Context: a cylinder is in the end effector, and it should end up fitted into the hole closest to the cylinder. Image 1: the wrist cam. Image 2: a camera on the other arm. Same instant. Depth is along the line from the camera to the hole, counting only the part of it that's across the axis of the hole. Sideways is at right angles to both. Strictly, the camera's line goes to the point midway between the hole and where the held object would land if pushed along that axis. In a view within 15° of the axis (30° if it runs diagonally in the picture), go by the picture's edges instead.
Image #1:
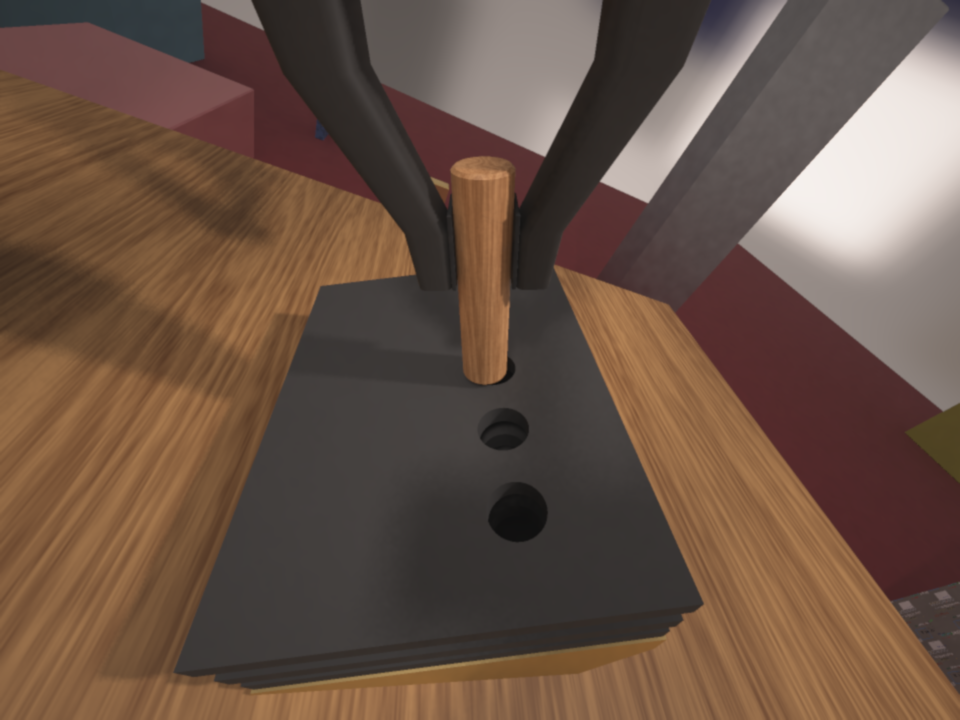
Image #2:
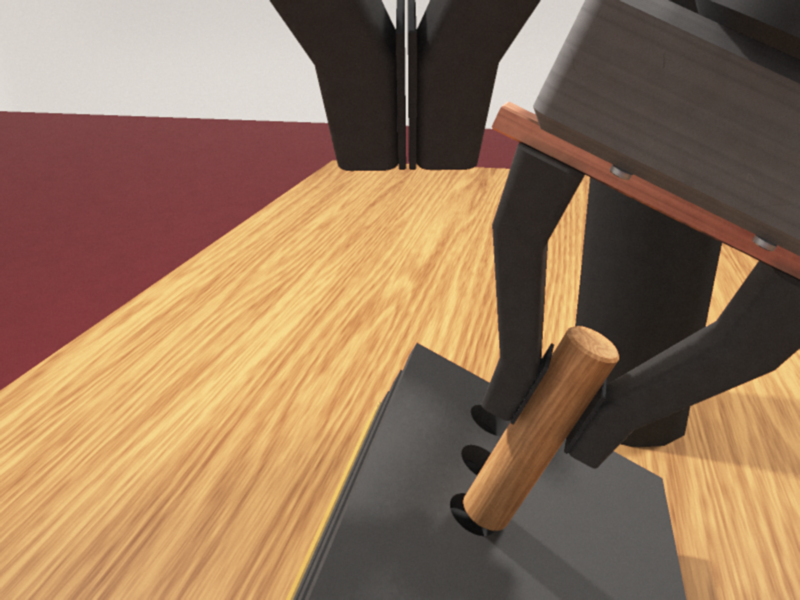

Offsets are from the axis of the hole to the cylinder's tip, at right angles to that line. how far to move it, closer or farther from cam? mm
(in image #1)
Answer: farther, 1.9 mm
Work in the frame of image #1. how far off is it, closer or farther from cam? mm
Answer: closer, 1.9 mm
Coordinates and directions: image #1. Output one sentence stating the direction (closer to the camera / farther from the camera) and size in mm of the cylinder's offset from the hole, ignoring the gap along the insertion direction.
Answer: The cylinder is 1.9 mm closer to the camera.
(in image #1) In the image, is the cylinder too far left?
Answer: Yes
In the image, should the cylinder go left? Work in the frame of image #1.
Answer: No
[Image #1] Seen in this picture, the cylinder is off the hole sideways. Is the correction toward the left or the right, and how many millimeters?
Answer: Toward the right, 3.1 mm
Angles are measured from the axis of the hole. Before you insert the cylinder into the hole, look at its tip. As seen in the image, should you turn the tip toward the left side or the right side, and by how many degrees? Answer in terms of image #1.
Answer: The right side, 4 degrees
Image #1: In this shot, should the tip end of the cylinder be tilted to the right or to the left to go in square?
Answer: It should be tilted to the right.
